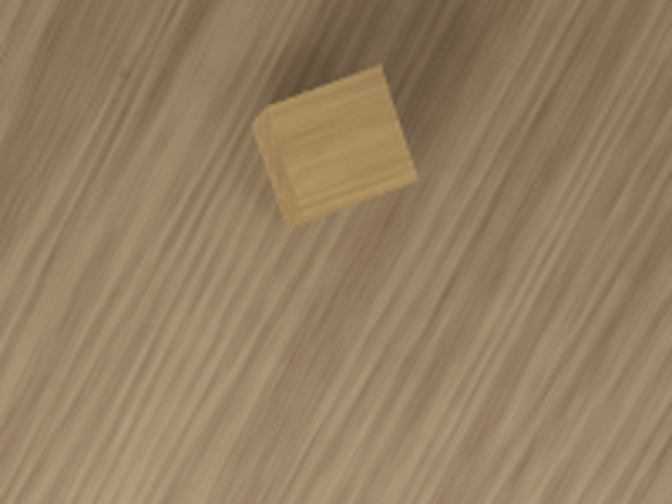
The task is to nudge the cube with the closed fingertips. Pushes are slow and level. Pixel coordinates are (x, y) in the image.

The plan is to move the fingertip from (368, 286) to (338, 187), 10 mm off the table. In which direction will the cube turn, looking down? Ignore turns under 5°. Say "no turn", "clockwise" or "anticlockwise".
no turn
